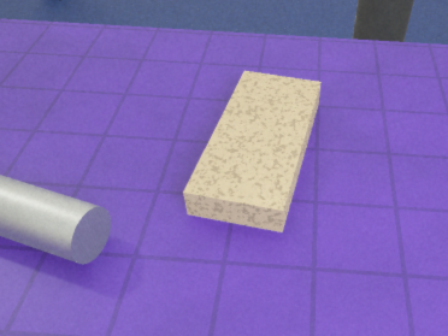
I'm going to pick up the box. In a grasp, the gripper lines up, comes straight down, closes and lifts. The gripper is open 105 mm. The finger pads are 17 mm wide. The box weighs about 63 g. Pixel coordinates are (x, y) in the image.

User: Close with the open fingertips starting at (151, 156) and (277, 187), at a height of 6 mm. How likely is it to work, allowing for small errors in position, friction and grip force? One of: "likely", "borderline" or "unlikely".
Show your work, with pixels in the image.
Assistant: Way in: a finger hits the box at (282, 164).
Answer: unlikely
